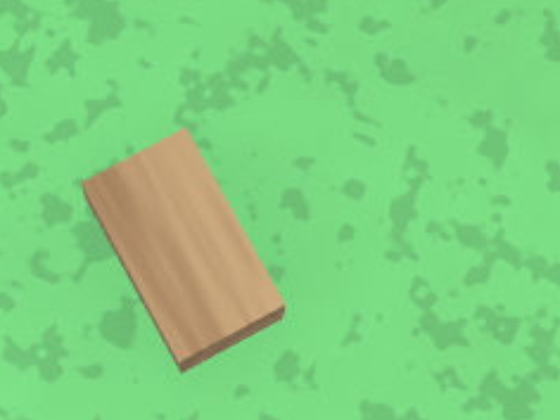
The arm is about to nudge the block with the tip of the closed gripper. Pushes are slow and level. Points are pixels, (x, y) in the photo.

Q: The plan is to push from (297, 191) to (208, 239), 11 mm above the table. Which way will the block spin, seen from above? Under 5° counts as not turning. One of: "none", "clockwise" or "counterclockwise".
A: none
